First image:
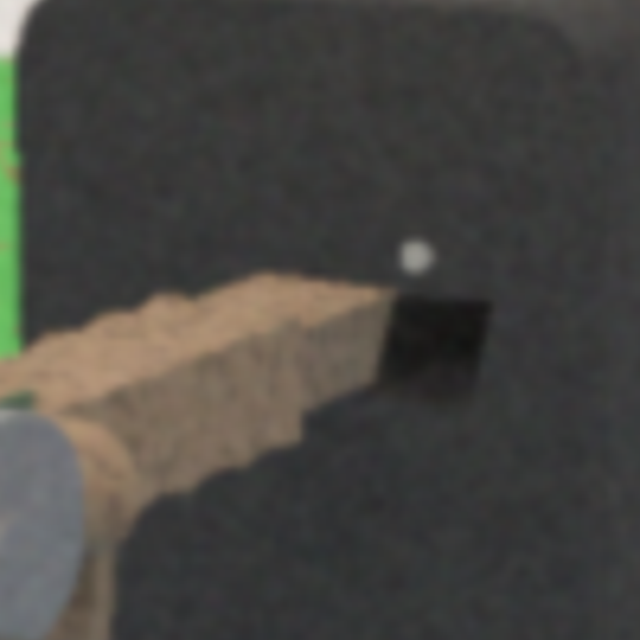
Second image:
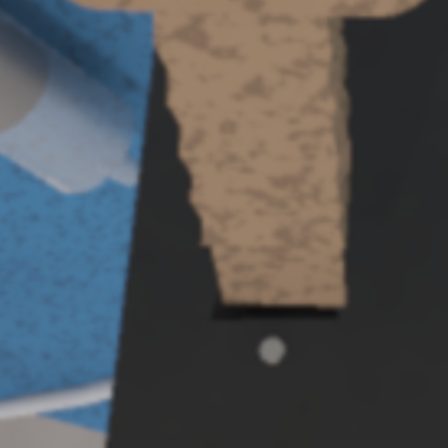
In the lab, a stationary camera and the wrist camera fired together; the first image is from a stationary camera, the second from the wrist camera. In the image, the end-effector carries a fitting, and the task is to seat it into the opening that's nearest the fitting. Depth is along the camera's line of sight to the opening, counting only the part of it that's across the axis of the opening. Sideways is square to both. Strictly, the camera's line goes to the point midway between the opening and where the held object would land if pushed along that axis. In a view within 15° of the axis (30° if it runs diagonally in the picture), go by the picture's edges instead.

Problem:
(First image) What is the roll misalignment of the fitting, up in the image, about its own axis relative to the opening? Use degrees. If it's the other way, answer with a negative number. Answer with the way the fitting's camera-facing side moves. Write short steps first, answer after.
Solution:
Across its tip, its midline runs from (329, 371) to (330, 284)
Matched to the opening, that would run from (330, 371) to (329, 284)
So it's rolled about 2° down in the image
Answer: -2
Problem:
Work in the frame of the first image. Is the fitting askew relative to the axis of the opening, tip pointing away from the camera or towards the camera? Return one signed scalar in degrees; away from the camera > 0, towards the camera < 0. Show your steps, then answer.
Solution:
If it were straight, the fitting would be seen about 28° from end-on
It's seen about 30° from end-on
Its rear end leans 30 - 28 = 2° away from the camera, so its tip points towards the camera
Answer: -2
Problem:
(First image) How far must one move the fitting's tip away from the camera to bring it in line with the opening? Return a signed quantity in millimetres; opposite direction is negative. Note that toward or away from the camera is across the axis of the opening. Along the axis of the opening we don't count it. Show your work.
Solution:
The first image: tip at (330, 328), opening at (418, 349)
The second image: tip at (288, 268), opening at (276, 277)
Let g be the gap along the axis, d the offset away from the first image's camera, and s the offset downward in the first image
s ≈ -3.8 mm
In the first image it looks 4.8 mm out along the axis: 0.46 g + 0.89 d + 0.01 s = 4.8
In the second image it looks 1.1 mm across the axis (right is positive): 0.99 d - 0.17 s = 1.1
Solving: g = 9.6 mm, d = 0.5 mm
Answer: -0.5
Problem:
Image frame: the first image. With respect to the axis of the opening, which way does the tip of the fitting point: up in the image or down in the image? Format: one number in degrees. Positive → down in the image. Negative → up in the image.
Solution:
1
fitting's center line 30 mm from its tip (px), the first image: (110, 415)
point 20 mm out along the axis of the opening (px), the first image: (292, 406)
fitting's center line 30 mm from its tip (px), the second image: (264, 93)
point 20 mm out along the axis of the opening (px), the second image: (250, 178)
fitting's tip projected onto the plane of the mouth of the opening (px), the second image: (298, 311)
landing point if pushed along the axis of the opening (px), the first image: (389, 302)
